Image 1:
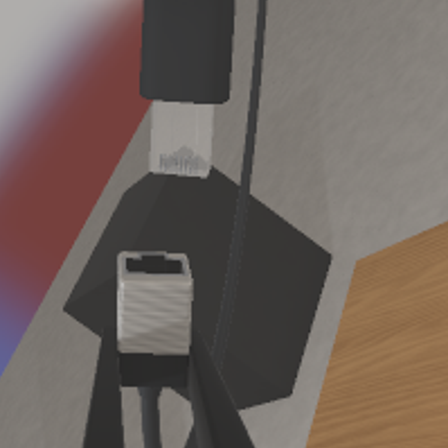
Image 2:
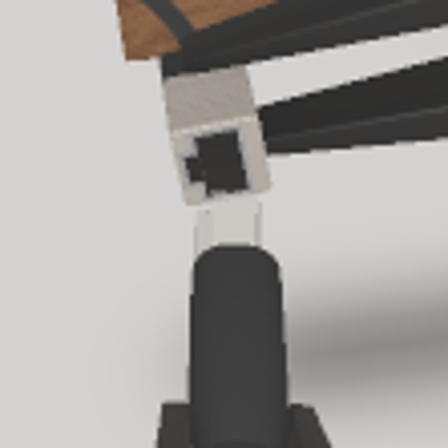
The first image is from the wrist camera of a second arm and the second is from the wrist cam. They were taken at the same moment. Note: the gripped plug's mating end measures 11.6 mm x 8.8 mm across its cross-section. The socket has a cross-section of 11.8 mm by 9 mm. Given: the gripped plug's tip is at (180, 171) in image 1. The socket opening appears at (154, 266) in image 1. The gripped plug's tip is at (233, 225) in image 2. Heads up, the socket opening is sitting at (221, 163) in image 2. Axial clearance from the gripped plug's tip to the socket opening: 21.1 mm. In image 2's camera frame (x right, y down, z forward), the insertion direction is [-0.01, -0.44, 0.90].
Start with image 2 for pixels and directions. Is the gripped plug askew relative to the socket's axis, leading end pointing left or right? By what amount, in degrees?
5.8° right

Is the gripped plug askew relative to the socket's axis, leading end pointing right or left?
right

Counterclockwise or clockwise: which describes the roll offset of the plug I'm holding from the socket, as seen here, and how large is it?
Clockwise, 12.9°.

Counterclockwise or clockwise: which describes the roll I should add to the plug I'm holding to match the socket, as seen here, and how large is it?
Counterclockwise, 12.9°.

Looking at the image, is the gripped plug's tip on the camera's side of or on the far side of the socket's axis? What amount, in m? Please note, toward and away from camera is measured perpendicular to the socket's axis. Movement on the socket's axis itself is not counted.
0.004 m to the camera's side
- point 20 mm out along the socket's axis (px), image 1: (158, 175)
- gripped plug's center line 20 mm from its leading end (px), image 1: (185, 73)
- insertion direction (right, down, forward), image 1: [-0.01, 0.97, 0.23]
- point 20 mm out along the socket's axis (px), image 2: (236, 244)
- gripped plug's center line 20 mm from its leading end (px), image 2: (235, 320)
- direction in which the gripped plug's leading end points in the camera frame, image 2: [0.09, -0.44, 0.89]
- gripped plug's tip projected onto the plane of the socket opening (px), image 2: (217, 140)
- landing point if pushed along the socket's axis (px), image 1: (175, 267)

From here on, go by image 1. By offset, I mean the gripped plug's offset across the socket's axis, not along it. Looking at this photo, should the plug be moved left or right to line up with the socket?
It should be moved left.

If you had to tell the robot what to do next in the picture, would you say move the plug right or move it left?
I'd say move it left.
